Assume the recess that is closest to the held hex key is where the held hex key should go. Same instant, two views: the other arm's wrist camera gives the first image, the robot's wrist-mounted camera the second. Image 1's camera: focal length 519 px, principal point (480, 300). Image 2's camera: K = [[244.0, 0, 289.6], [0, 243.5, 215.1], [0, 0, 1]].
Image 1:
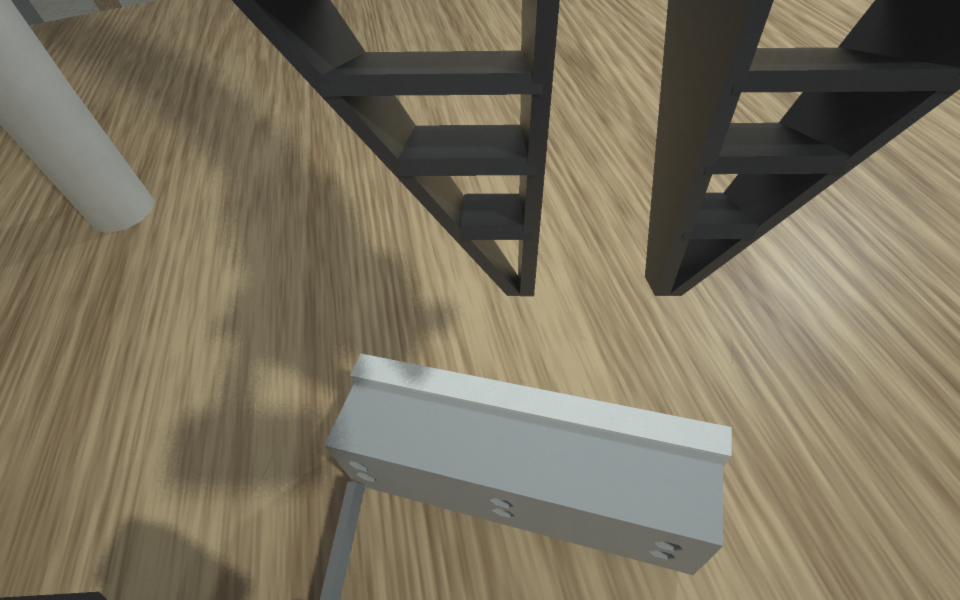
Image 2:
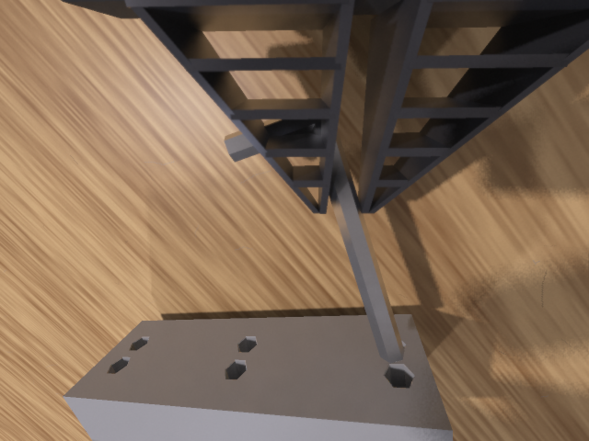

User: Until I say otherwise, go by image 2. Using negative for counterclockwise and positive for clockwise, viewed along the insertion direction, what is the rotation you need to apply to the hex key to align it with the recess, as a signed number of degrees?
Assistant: +12°
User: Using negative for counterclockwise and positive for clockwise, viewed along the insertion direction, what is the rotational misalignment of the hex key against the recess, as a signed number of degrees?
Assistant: -12°
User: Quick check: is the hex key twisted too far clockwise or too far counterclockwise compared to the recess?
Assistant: counterclockwise
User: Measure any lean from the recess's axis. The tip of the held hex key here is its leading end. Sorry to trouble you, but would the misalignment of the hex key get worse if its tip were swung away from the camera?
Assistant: No
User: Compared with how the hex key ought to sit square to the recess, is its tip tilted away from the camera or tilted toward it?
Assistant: Toward it
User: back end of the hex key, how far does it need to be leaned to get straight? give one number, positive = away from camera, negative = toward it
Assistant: -7°
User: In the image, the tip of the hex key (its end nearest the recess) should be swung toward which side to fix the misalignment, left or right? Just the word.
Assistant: left
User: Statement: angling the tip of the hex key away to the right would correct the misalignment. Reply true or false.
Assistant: false
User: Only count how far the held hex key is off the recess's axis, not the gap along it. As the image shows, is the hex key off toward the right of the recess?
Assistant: No
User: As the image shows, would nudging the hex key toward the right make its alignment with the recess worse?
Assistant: No
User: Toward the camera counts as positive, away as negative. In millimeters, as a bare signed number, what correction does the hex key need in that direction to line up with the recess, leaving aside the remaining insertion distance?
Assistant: 2
